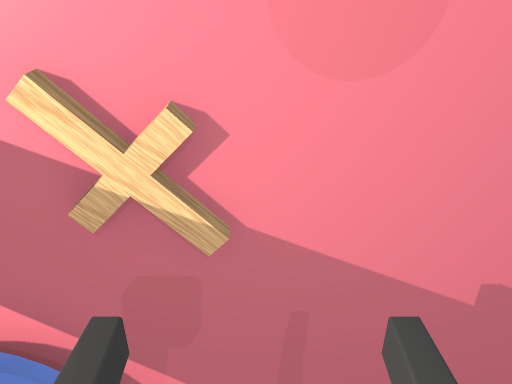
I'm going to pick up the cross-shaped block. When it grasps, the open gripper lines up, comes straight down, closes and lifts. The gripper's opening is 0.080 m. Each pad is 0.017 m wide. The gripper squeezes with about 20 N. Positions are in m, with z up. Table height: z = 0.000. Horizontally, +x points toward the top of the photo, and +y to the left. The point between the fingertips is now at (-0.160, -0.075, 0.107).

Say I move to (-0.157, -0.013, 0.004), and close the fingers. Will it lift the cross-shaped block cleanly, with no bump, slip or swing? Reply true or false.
true

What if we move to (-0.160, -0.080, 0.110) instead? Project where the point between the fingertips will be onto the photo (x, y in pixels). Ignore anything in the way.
(271, 346)

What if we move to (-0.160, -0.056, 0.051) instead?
(211, 235)
